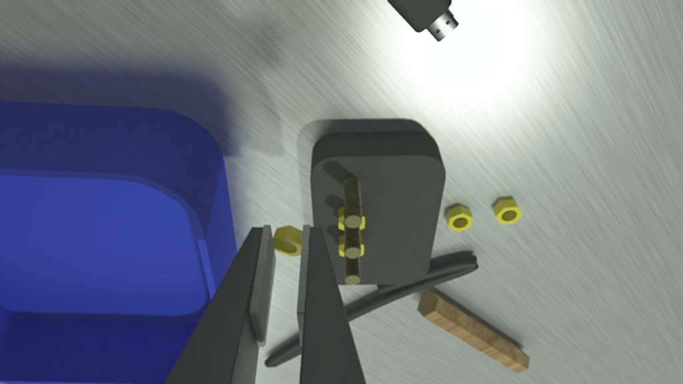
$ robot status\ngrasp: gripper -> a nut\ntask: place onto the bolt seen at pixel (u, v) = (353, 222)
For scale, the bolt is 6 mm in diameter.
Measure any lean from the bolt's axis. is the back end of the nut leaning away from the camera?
yes
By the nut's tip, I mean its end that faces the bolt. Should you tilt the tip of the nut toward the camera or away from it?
away
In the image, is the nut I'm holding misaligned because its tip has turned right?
Yes
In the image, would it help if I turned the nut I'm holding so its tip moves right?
No
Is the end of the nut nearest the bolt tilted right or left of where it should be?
right
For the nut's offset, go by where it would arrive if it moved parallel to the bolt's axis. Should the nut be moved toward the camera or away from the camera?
toward the camera
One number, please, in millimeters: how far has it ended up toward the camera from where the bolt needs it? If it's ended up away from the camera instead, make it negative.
-5.1 mm
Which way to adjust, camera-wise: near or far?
Near.
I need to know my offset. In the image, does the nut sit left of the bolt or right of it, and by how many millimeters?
Left of it, 19.6 mm
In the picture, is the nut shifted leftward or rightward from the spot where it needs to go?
It's shifted leftward.
